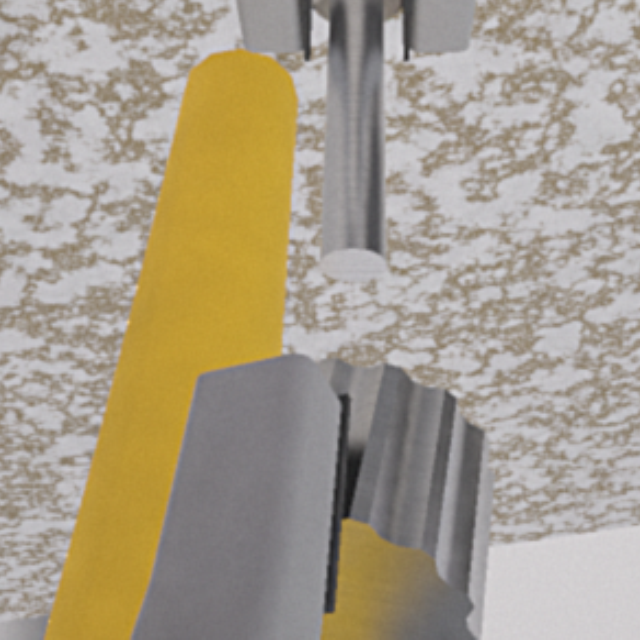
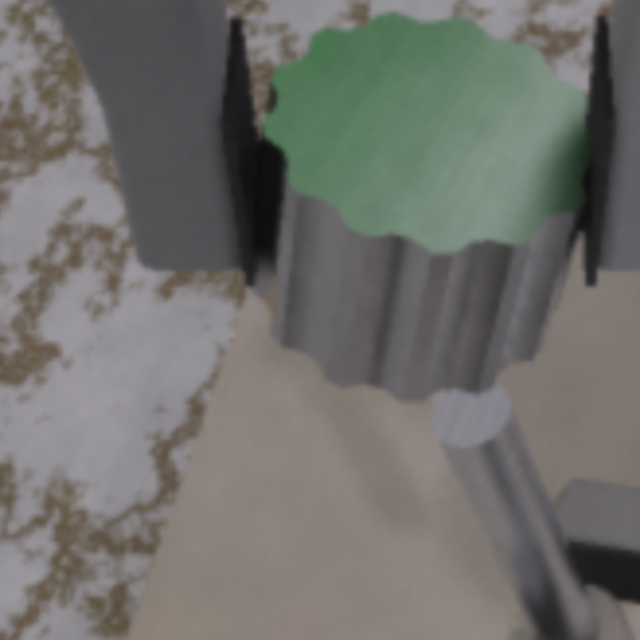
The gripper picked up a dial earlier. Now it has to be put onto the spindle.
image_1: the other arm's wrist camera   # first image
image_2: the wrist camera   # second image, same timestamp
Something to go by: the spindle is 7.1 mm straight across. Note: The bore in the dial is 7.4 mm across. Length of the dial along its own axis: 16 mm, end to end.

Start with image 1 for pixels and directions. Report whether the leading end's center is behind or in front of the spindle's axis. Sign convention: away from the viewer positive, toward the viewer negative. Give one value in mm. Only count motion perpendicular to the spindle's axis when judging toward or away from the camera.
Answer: -1

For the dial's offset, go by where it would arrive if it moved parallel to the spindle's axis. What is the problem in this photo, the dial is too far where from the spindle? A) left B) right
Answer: B

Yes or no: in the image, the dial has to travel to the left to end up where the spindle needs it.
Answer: Yes

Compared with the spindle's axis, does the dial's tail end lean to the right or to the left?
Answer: Left

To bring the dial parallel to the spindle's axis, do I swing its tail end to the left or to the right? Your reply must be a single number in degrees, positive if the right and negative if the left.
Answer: +10.3

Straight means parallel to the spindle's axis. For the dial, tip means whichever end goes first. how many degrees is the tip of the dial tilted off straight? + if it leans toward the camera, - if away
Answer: -21.3°

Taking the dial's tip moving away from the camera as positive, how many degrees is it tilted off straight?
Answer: 21.3°
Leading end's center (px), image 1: (366, 454)
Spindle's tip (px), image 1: (353, 266)
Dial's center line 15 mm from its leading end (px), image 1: (332, 603)
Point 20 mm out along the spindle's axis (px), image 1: (350, 455)
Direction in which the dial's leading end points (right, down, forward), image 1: [0.17, -0.49, 0.86]
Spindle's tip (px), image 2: (470, 412)
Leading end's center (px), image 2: (404, 278)
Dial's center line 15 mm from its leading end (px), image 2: (431, 135)
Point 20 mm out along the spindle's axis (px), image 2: (405, 263)
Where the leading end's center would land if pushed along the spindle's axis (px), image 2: (469, 426)
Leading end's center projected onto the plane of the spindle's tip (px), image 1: (366, 263)

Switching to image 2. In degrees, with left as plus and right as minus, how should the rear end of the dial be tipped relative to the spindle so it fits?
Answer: +22.8°

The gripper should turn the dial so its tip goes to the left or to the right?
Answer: So the tip goes to the right.
